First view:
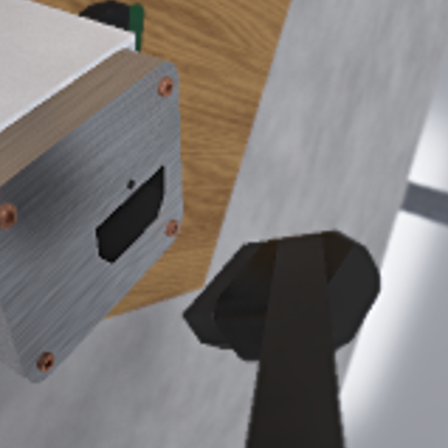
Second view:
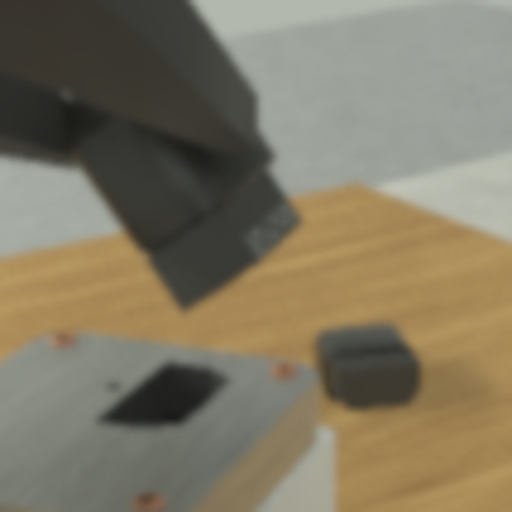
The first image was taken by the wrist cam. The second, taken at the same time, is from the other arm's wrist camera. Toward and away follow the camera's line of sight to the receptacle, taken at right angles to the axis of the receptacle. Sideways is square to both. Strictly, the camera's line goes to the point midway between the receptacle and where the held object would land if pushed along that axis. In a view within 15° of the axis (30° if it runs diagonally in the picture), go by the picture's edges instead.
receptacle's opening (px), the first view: x=133, y=218
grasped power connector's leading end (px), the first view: x=228, y=300
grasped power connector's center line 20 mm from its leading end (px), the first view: x=302, y=296
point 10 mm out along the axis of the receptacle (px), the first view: x=174, y=236
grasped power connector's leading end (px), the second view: x=249, y=262
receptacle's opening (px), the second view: x=169, y=395
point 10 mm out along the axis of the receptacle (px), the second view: x=165, y=332
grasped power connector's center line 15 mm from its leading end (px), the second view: x=187, y=171
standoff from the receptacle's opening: 22.1 mm
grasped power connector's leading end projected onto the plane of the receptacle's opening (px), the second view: x=254, y=406
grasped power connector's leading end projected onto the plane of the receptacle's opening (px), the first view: x=139, y=261

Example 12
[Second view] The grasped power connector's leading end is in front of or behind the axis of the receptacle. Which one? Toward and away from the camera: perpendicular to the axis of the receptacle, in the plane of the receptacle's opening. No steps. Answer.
in front

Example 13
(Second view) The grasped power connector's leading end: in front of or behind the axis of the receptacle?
in front

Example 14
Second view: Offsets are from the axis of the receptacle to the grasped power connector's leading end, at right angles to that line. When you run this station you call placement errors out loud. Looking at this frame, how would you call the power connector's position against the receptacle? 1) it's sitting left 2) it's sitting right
2

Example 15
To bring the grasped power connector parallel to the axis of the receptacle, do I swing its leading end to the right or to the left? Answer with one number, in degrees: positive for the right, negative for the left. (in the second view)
-32

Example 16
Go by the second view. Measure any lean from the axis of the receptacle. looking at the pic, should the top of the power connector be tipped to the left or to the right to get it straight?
right

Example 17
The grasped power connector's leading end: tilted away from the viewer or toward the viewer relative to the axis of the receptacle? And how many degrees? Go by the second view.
toward, 14 degrees

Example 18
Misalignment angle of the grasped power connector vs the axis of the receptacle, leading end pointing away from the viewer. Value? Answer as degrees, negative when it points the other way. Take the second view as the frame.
-14

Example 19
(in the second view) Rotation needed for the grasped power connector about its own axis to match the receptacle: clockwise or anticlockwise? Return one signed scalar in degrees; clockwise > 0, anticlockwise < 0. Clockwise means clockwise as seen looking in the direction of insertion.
0
